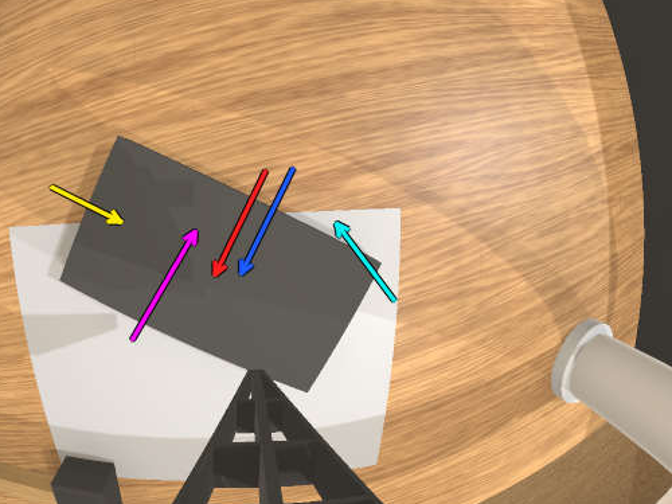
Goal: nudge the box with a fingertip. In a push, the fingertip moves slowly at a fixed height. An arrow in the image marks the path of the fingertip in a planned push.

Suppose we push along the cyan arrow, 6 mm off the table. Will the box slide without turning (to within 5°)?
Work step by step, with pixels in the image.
The push goes from (393, 299) to (336, 223).
In the image, it goes mostly up.
The center of mass is at (218, 269).
The push's line passes right of the center of mass.
Pushing up, right of the center of mass, turns it counterclockwise.
Answer: No.
